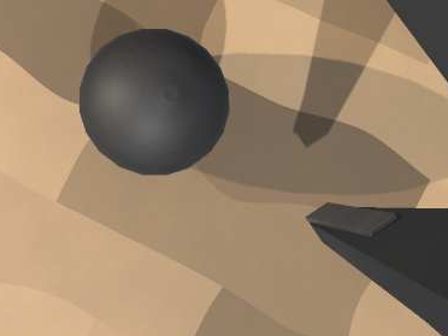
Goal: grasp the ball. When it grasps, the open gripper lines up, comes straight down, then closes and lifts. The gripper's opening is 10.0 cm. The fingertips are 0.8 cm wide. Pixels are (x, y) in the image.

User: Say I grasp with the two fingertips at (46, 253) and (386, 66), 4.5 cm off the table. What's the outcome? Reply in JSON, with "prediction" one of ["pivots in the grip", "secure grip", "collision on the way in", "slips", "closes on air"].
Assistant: {"prediction": "closes on air"}
